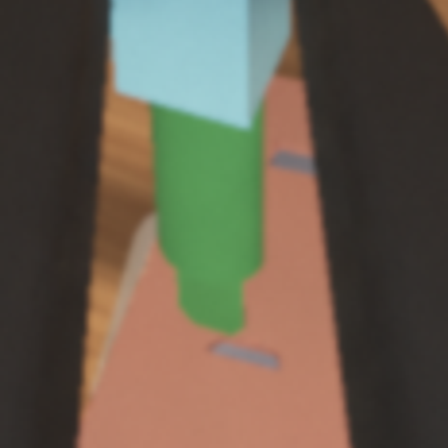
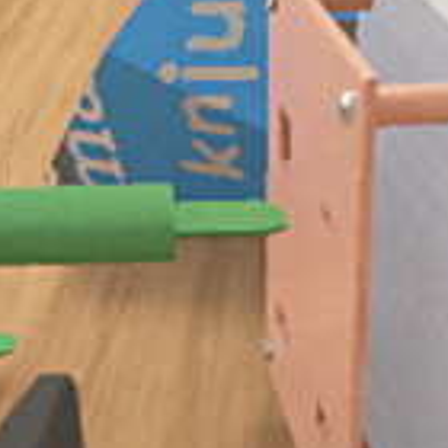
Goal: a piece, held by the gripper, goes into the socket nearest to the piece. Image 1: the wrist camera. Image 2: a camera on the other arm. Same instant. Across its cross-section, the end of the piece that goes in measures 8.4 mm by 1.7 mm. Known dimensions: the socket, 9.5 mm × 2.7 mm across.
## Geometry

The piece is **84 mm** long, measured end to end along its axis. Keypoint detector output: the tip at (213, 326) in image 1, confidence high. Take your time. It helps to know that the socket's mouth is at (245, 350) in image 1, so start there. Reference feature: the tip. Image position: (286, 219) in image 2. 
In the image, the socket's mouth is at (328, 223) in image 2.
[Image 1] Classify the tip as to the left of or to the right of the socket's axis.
Left
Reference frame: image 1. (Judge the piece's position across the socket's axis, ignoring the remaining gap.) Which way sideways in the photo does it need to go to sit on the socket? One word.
right
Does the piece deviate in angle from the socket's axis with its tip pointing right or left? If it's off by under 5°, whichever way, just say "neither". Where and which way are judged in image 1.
neither
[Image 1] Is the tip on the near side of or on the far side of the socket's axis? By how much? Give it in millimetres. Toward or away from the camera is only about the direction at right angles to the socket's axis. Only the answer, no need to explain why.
1.1 mm to the near side
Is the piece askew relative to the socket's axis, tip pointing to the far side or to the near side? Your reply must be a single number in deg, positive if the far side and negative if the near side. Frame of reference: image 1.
2
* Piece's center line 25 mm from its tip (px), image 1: (209, 187)
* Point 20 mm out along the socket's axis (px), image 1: (239, 241)
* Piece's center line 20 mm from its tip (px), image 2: (130, 223)
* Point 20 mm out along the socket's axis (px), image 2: (178, 232)
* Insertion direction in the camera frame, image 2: [0.98, -0.07, 0.18]
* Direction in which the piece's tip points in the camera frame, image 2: [0.99, -0.03, 0.16]
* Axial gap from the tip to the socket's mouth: 6.4 mm
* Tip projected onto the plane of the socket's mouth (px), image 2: (334, 216)
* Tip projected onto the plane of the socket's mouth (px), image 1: (215, 360)
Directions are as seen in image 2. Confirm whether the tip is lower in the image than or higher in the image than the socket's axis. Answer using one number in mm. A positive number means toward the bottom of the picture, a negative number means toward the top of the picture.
-0.8
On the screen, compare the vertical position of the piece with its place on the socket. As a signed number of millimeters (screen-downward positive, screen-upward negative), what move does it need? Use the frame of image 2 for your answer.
+0.8 mm
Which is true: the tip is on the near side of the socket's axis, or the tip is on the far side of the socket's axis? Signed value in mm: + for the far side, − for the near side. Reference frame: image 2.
-3.8
